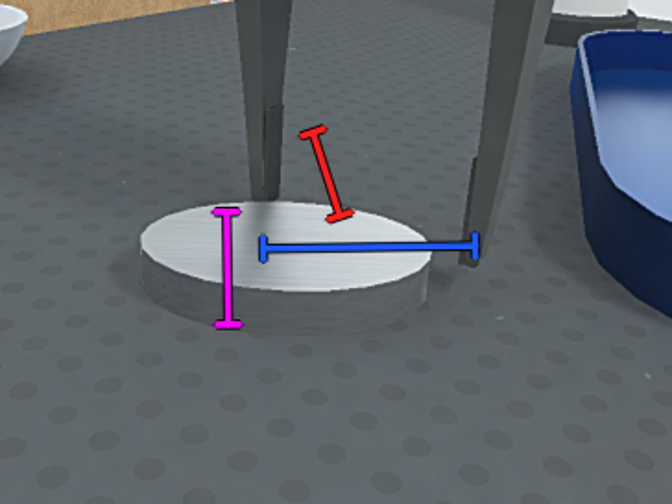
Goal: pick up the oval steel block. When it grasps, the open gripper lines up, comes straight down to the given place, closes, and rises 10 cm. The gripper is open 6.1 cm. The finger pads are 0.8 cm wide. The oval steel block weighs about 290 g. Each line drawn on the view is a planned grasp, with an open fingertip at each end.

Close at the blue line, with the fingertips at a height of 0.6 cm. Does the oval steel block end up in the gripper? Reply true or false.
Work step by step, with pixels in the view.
Open fingertips: (263, 248) and (475, 245)
Way in: a finger hits the oval steel block at (261, 222).
Answer: false
